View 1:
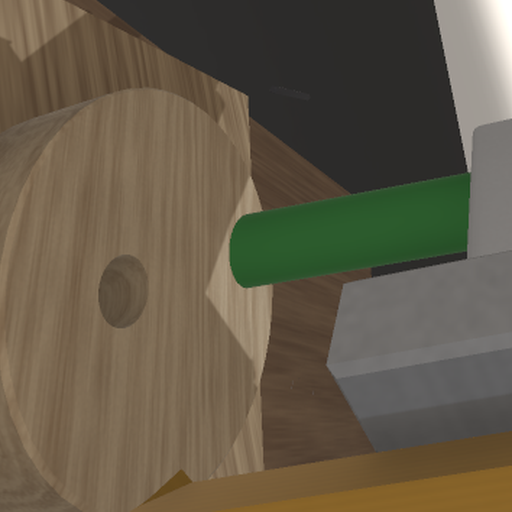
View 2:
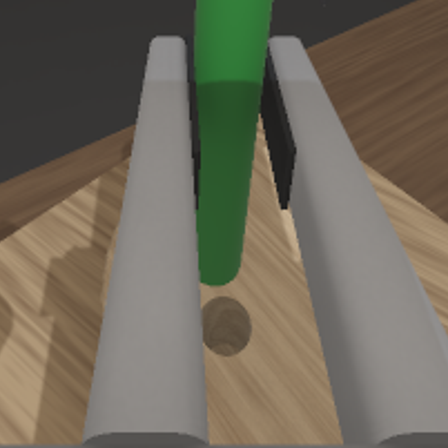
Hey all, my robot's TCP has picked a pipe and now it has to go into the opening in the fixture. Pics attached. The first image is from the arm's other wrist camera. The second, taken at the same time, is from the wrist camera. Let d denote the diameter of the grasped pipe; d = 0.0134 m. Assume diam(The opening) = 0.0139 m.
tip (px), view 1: (248, 250)
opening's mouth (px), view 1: (124, 290)
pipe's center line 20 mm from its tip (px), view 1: (344, 233)
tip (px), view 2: (213, 255)
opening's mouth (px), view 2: (224, 324)
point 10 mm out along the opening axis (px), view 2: (224, 300)
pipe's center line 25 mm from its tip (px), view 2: (218, 186)
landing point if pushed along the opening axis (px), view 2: (215, 332)
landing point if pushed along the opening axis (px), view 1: (113, 289)
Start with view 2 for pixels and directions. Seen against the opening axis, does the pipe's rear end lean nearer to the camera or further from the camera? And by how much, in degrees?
4 degrees nearer
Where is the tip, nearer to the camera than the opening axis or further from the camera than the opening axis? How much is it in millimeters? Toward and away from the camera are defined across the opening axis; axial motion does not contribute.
1.9 mm nearer
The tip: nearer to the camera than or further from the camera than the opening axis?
nearer
